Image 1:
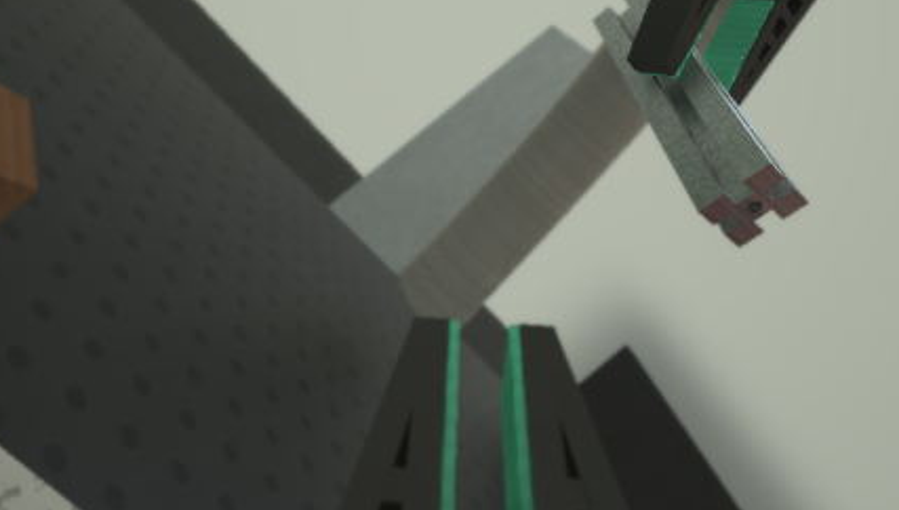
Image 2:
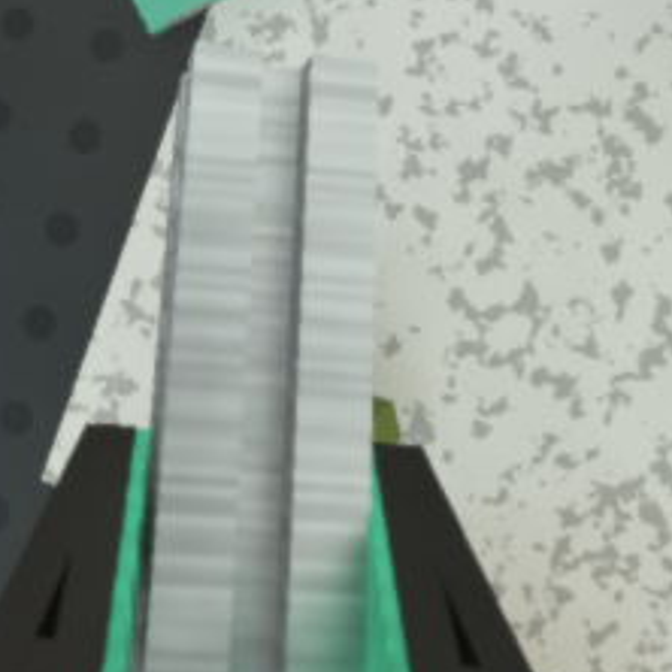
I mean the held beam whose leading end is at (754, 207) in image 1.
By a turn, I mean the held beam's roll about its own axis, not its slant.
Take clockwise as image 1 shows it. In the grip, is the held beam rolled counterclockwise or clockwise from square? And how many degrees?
Counterclockwise, 5.9°
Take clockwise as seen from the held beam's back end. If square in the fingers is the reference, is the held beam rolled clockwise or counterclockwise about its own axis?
Clockwise
